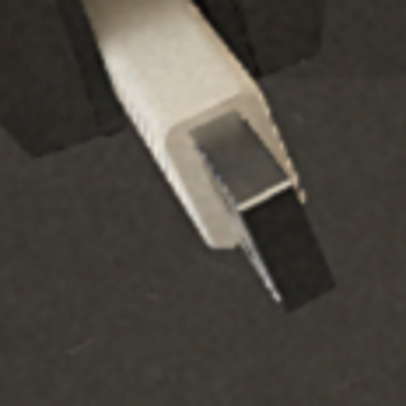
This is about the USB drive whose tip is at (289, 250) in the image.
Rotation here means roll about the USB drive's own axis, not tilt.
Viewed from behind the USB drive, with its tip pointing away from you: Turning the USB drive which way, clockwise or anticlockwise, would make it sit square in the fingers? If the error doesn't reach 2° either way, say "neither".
anticlockwise

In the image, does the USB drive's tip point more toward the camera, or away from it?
toward

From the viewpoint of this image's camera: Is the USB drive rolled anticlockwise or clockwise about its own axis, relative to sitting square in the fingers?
anticlockwise
